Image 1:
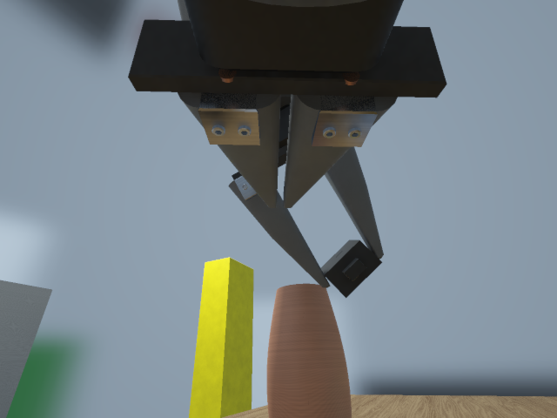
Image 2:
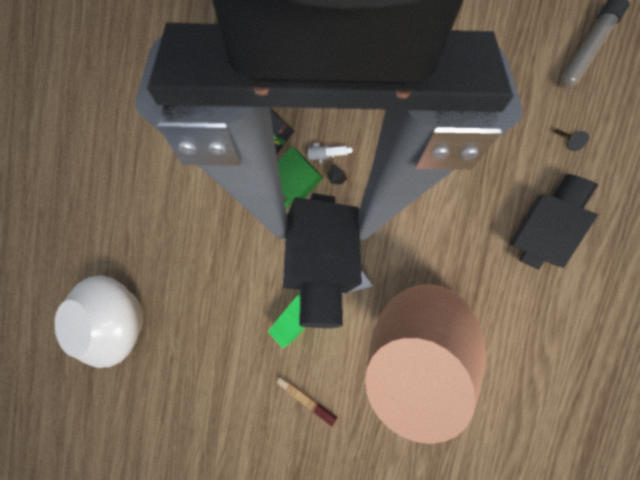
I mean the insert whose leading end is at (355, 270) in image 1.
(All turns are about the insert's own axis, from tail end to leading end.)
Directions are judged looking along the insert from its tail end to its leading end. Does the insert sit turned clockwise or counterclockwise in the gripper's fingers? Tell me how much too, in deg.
15° clockwise

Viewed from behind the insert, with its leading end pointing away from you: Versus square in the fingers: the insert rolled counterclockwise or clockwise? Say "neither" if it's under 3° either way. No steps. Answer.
clockwise

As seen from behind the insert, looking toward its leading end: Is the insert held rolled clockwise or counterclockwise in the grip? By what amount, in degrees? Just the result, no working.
15° clockwise

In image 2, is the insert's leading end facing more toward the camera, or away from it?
away
